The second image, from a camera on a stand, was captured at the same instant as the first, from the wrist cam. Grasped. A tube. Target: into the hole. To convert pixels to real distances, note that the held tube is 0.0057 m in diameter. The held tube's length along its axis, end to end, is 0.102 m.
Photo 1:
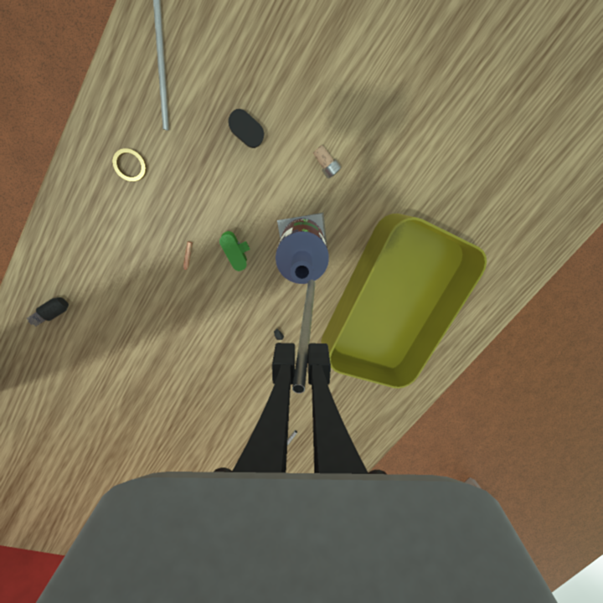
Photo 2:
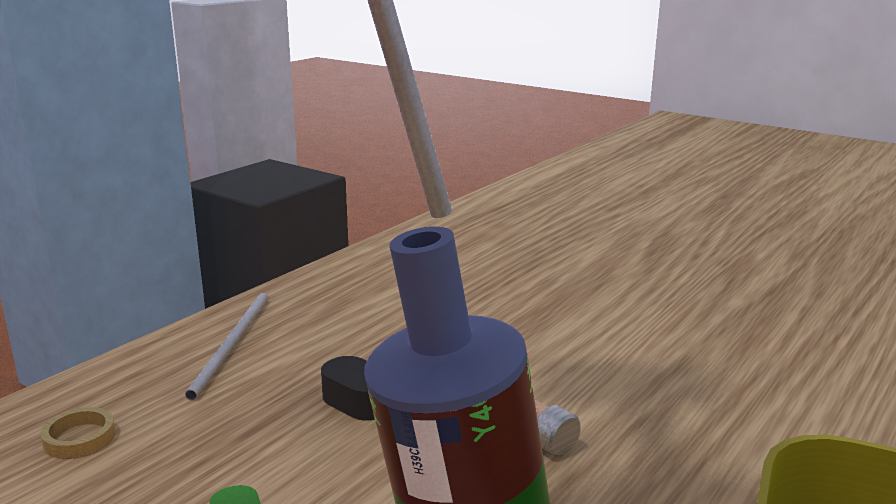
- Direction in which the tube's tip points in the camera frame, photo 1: [0.09, -0.51, 0.86]
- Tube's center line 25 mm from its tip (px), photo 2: [415, 123]
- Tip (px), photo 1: [311, 283]
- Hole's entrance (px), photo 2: [421, 239]
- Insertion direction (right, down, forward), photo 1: [0.01, -0.41, 0.91]
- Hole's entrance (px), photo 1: [302, 272]
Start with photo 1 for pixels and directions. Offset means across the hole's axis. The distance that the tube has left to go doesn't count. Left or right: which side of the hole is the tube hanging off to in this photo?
right
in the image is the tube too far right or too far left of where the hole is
too far right
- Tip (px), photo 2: [441, 212]
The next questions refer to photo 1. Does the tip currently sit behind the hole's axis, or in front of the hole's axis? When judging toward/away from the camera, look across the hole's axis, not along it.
Behind
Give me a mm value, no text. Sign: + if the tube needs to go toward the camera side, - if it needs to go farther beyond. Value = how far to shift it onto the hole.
5.9
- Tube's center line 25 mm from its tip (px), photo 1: [309, 300]
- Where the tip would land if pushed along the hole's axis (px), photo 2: [447, 243]
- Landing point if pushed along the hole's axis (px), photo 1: [311, 279]
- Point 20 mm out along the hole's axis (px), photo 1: [301, 281]
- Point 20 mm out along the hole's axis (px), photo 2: [407, 169]
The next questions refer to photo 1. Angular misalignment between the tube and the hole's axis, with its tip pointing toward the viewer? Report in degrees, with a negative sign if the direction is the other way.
+6.3
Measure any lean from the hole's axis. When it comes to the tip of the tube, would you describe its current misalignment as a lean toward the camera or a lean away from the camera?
Toward
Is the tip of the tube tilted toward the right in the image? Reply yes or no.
yes
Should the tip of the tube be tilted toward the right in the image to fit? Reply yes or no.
no
